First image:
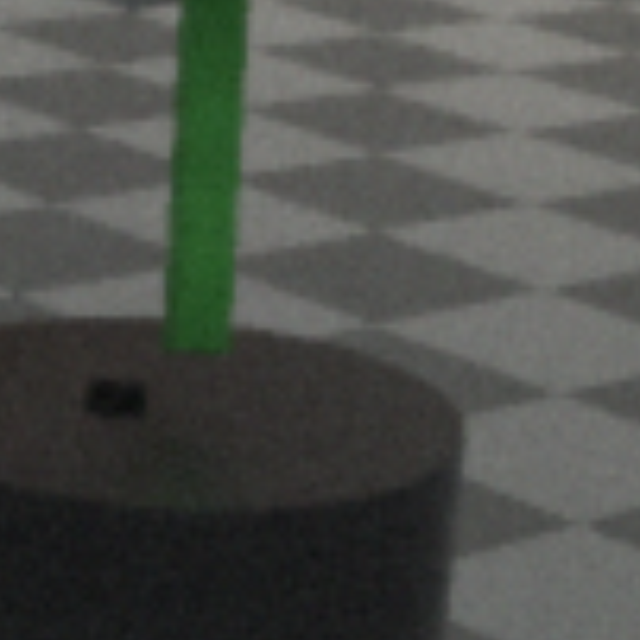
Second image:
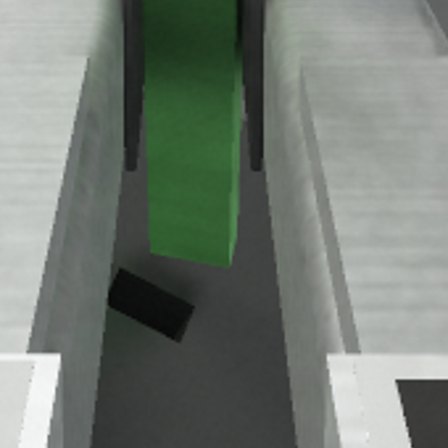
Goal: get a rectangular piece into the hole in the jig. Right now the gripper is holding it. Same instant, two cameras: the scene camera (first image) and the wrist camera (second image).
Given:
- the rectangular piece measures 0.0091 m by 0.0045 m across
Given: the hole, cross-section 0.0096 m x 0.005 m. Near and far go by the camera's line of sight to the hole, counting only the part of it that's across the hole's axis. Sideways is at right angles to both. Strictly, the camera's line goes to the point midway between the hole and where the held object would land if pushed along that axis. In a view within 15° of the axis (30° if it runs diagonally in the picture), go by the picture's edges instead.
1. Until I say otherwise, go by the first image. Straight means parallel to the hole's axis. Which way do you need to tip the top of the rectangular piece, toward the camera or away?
toward
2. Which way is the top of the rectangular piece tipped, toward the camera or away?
away
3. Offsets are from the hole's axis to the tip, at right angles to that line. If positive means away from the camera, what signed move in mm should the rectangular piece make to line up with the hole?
+1.4 mm
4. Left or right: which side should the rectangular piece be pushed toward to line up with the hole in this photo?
left
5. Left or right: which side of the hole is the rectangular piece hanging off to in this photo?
right
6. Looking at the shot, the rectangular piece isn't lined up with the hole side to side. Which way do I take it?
Left
